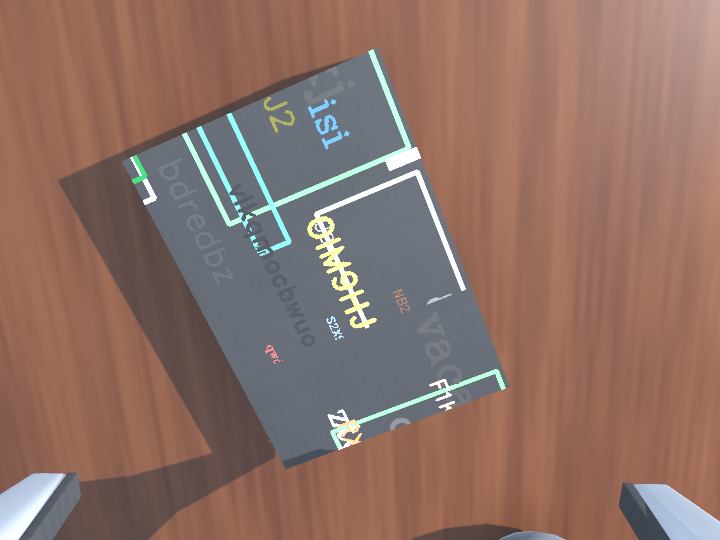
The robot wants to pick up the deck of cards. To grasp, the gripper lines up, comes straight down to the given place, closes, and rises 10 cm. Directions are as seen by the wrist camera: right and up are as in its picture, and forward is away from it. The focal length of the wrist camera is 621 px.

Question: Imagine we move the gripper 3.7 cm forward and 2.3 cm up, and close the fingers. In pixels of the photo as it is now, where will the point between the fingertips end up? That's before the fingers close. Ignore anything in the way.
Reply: (355, 335)

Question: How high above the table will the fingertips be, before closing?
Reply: 1.9 cm

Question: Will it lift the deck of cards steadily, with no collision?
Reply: No.
